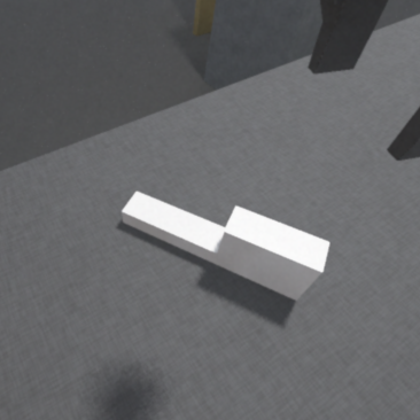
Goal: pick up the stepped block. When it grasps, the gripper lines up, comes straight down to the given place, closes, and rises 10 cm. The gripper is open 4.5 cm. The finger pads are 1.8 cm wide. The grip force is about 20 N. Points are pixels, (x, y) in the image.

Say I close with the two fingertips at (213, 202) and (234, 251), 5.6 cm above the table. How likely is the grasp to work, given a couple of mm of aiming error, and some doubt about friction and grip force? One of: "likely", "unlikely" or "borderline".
unlikely
